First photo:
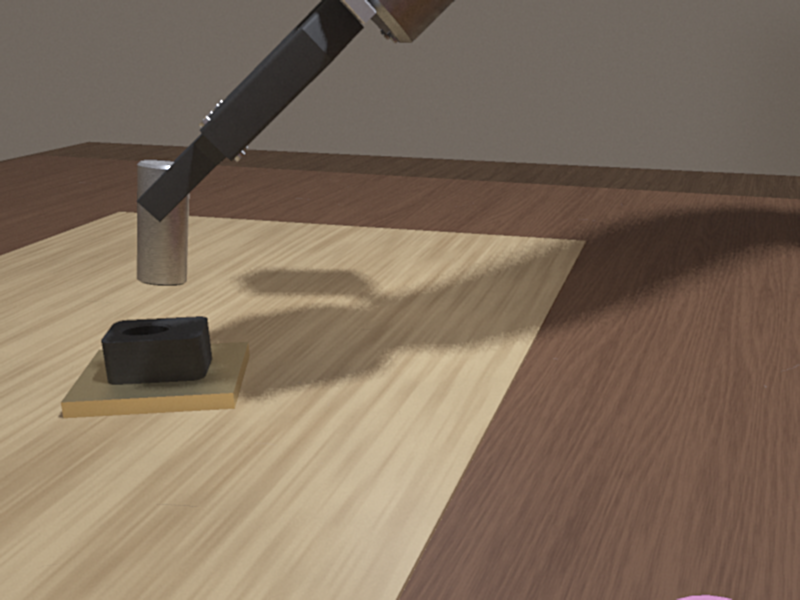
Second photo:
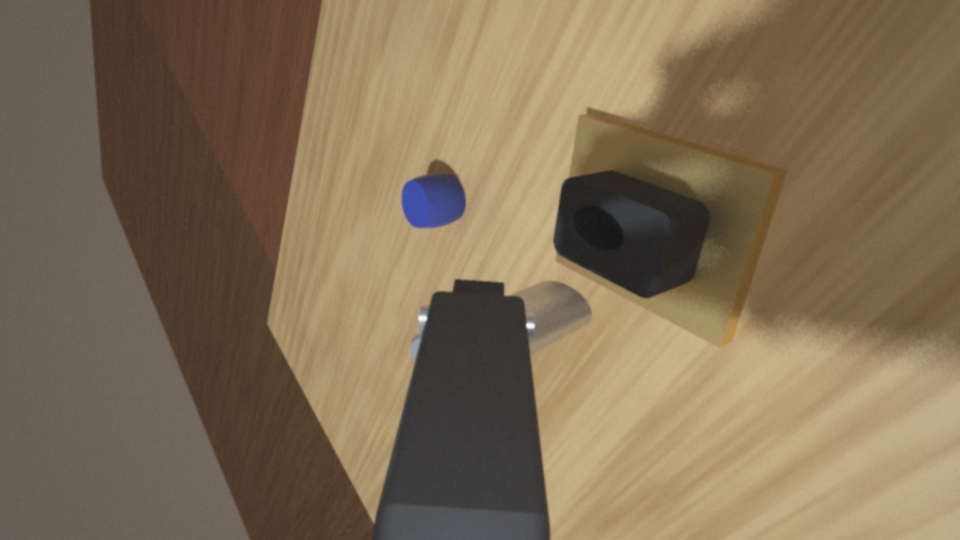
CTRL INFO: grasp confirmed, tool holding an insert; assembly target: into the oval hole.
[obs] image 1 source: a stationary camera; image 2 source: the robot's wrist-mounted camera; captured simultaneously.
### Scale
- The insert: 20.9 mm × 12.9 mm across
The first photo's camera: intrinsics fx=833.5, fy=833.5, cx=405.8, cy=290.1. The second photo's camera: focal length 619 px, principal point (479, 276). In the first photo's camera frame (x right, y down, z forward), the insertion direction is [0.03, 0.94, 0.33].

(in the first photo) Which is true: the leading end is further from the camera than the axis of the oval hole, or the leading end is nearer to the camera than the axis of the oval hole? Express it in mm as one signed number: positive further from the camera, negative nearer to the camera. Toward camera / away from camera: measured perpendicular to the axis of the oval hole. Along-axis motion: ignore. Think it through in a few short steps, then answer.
The first photo: leading end at (161, 282), oval hole at (145, 329)
The second photo: leading end at (563, 302), oval hole at (595, 228)
Let g be the gap along the axis, d the offset away from the first photo's camera, and s the offset to the right in the first photo
s ≈ 9.7 mm
In the first photo it looks 18.8 mm out along the axis: 0.94 g + 0.35 d = 18.8
In the second photo it looks 18.5 mm across the axis (down is positive): -0.96 d + 0.29 s = 18.5
Solving: g = 26.1 mm, d = -16.3 mm
Final answer: -16.3

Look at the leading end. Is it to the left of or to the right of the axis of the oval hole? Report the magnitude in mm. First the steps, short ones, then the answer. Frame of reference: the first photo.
Leading end at (161, 282), oval hole at (145, 329)
Gap along the axis ≈ 26.1 mm
Pushed straight in, it lands at (169, 338)
Its miss has a component of 22.7 px to the right
Scale that way ≈ 2.35 px/mm
Offset = 22.7 / 2.35 = 9.7 mm
Final answer: 9.7 mm right

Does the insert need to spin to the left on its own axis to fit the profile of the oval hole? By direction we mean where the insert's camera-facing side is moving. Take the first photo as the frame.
yes
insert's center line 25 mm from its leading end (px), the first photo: (162, 225)
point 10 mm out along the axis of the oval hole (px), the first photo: (142, 308)
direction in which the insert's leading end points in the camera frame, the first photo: [-0.10, 0.95, 0.29]
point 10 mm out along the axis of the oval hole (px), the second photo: (574, 234)
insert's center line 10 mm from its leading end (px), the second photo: (543, 312)
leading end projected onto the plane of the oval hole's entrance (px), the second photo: (620, 282)

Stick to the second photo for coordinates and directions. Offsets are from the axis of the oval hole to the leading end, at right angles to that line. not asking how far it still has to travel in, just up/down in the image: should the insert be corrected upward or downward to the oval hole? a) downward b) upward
b

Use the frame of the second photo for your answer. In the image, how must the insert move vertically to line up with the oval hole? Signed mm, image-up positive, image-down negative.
+18.7 mm

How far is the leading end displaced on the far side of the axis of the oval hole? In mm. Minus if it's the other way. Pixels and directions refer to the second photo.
-3.2
